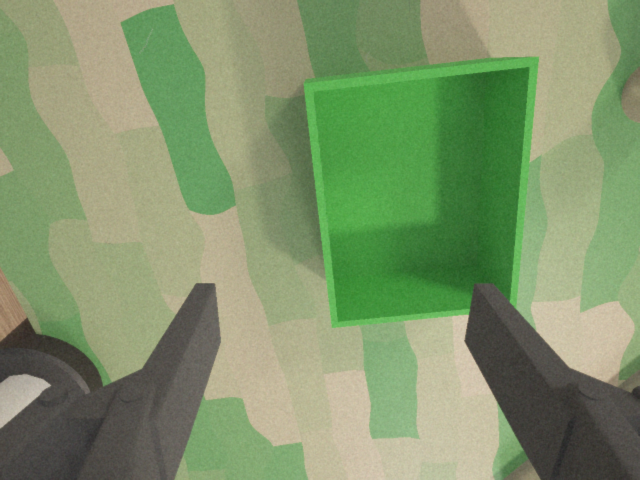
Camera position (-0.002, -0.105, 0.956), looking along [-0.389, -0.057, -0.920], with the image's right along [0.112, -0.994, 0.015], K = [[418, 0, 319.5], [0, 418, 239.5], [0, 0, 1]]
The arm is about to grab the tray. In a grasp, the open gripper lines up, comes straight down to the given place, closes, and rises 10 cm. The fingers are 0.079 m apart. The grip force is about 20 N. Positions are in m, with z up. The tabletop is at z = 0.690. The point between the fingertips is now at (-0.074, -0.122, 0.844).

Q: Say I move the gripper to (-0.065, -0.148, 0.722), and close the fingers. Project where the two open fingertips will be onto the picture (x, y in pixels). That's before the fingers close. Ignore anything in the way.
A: (307, 187) and (443, 188)

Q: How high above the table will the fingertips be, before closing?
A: 0.032 m

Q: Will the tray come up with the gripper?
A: Yes

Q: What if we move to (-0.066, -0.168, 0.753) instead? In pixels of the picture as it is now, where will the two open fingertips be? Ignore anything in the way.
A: (346, 210) and (499, 210)

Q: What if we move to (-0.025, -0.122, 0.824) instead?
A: (234, 146) and (486, 147)

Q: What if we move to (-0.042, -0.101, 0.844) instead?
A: (143, 213) and (423, 214)

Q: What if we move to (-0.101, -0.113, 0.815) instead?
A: (210, 329) and (405, 329)
